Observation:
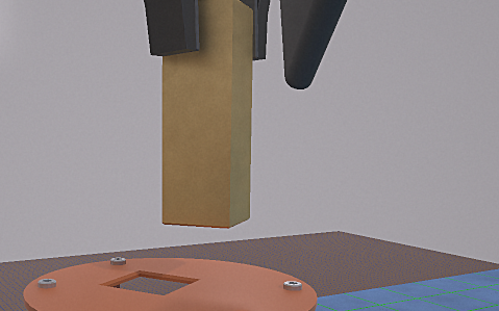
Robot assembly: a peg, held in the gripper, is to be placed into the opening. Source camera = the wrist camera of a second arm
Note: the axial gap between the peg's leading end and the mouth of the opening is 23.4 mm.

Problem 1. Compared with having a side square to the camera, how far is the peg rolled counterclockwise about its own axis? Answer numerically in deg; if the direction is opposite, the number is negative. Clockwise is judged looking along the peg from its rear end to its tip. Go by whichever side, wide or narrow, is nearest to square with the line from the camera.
-19

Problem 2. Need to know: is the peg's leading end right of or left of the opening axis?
Right

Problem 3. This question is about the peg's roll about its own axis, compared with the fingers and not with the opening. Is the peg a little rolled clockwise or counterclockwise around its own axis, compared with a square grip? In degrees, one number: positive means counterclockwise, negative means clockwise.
20

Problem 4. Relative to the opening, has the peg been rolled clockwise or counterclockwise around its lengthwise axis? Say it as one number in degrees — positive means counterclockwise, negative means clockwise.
7
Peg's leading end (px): [207, 222]
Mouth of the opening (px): [150, 282]
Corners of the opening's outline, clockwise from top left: [102, 284], [140, 271], [197, 279], [162, 294]
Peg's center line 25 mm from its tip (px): [207, 155]
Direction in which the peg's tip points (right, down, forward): [0.00, 0.99, 0.11]
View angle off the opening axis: 76°
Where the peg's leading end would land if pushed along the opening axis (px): [205, 283]
